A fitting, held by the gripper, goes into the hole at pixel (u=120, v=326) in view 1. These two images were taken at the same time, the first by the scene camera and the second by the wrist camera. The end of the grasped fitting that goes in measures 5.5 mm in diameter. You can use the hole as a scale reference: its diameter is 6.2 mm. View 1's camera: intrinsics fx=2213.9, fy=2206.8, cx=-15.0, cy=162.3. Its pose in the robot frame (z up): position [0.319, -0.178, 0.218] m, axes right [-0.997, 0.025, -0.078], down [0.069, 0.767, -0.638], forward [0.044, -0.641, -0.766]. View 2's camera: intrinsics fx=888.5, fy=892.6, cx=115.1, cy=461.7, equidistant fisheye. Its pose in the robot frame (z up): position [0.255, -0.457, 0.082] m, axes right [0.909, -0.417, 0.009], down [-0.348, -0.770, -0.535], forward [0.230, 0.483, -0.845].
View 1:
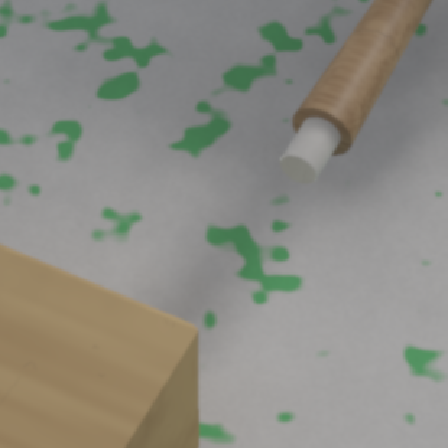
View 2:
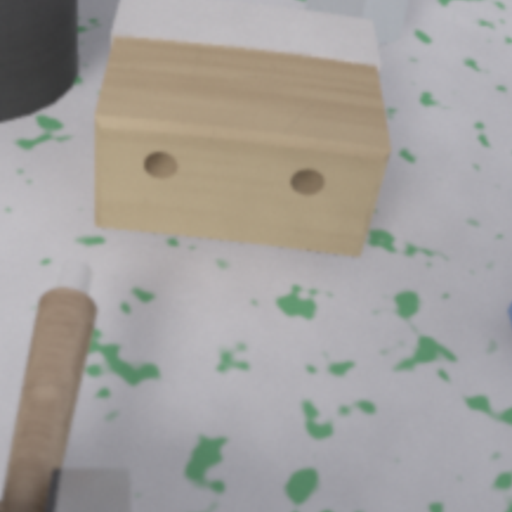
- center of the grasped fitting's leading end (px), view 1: (298, 169)
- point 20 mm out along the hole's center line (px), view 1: (190, 219)
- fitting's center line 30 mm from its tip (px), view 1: (389, 24)
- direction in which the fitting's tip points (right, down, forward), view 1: [-0.51, 0.69, -0.52]
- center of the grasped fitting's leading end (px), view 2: (75, 271)
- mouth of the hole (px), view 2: (160, 165)
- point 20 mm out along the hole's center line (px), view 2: (149, 241)
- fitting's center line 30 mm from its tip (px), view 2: (41, 433)
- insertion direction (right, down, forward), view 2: [0.13, -0.84, 0.53]
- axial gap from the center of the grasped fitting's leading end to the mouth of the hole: 31.8 mm
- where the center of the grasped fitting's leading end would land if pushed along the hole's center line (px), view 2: (103, 145)
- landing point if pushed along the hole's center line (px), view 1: (190, 341)
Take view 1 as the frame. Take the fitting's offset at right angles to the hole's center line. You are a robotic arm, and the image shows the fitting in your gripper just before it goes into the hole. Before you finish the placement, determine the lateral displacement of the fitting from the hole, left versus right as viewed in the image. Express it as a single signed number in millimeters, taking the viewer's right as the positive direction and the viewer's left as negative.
+8.5 mm
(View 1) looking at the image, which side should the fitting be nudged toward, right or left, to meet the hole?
left
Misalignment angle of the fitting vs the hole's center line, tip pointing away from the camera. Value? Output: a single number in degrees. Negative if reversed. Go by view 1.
0
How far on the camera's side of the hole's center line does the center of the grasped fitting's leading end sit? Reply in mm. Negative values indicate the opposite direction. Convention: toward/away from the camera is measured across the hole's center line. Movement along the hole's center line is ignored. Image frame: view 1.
6.5
